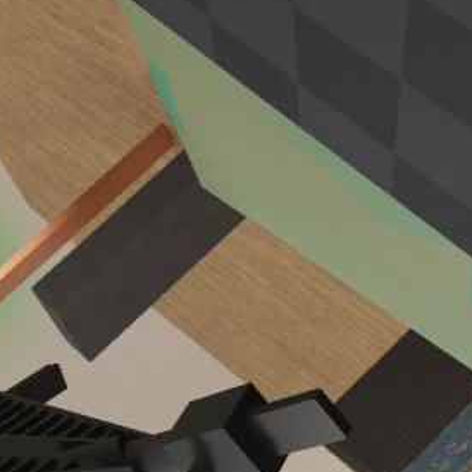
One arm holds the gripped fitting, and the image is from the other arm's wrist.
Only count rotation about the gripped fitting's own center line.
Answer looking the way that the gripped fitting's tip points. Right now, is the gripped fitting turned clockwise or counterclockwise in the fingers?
Clockwise

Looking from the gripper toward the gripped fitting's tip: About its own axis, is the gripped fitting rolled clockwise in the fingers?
Yes

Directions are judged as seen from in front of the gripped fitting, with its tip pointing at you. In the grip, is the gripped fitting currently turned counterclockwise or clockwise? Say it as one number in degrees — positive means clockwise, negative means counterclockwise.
-16
